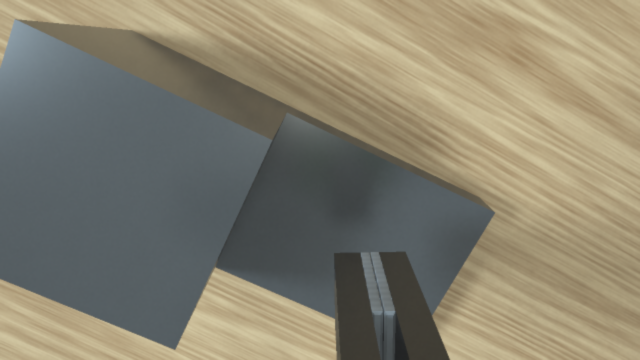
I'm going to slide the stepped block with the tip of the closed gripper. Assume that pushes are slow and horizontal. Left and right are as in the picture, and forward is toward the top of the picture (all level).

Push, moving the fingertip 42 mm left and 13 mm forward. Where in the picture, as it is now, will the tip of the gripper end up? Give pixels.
[184, 235]

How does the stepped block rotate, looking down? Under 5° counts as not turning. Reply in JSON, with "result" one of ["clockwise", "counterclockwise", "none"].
{"result": "none"}

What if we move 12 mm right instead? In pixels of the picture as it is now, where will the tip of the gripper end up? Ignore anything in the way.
[422, 288]

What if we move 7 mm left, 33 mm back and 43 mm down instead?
[334, 315]

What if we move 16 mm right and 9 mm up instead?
[448, 310]

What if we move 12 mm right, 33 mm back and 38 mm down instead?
[392, 324]

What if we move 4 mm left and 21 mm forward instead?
[353, 202]

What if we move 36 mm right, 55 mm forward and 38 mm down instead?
[491, 41]
